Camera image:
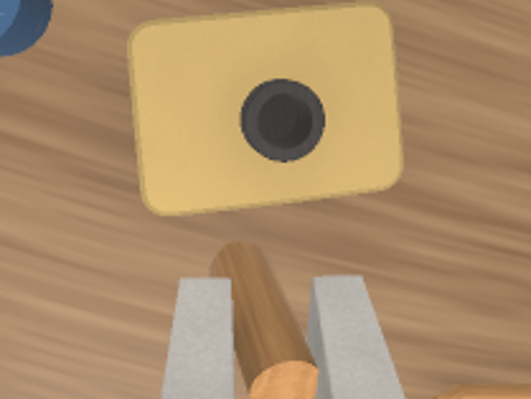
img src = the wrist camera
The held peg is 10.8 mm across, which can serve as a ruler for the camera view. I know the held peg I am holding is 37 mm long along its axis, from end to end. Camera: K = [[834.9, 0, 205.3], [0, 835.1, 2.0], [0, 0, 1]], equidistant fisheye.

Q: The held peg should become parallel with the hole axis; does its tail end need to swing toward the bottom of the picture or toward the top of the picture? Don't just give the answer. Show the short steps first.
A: Tip at (232, 247)
30 mm back along its center line: (273, 356)
If it were straight, that would be at (258, 296)
The difference has a component of 65.2 px toward the bottom of the picture
At about 6.22 px/mm, that's 65.2 / 6.22 = 10.5 mm
Its tail end leans asin(10.5 / 30) = 20° that way, so its tip points toward the top of the picture
=> Up
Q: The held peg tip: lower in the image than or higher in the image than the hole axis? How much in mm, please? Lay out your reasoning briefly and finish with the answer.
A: Tip at (232, 247), hole at (285, 121)
Gap along the axis ≈ 18.9 mm
Pushed straight in, it lands at (220, 225)
Its miss has a component of 102.9 px toward the bottom of the picture
Scale that way ≈ 4.86 px/mm
Offset = 102.9 / 4.86 = 21.2 mm
=> 21.2 mm lower
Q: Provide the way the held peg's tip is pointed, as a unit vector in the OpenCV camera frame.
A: [-0.18, -0.30, 0.94]
